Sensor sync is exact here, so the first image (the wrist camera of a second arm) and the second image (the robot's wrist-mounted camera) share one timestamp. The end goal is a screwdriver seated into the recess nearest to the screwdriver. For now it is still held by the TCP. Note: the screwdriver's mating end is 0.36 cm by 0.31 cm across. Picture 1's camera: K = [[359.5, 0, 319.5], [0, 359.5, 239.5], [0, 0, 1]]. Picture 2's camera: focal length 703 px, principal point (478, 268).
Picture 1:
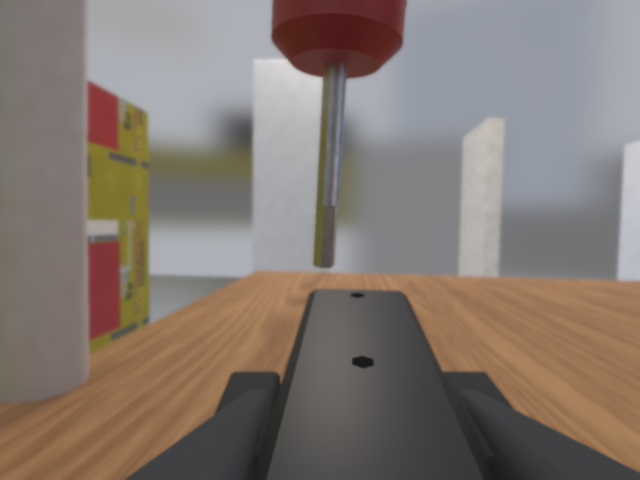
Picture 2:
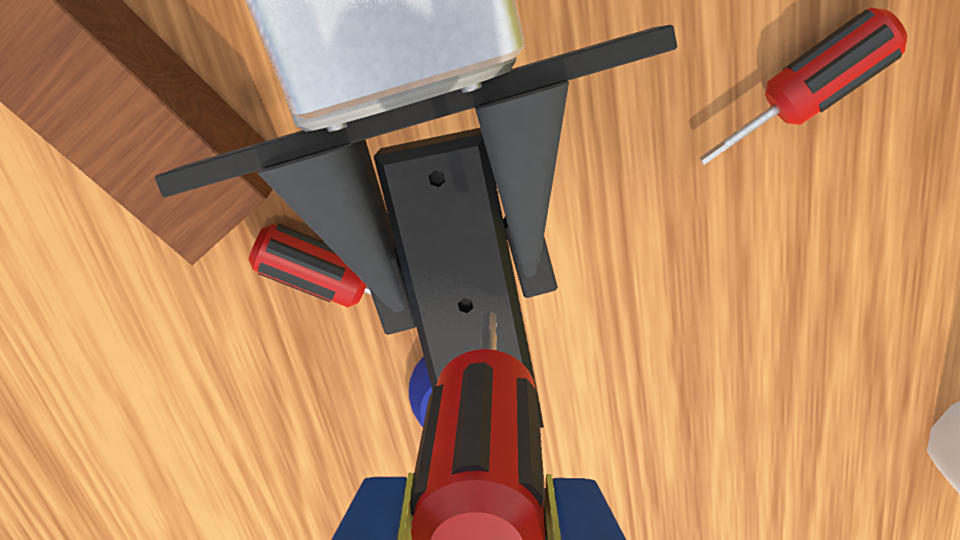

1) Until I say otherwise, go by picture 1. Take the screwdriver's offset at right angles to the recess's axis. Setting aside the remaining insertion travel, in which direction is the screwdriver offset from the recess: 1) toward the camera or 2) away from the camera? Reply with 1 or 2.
1
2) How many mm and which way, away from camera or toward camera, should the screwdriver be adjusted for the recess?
2.8 mm away from the camera.
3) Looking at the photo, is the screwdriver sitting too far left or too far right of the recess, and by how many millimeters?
Too far left, 6.9 mm
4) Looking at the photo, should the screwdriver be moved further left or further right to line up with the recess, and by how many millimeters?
Further right, 6.9 mm
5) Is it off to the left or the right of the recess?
left
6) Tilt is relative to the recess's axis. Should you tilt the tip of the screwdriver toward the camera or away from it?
away
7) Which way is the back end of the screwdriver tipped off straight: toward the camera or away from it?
The back end is tipped away from the camera.
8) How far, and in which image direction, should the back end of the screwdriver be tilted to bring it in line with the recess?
3° to the left
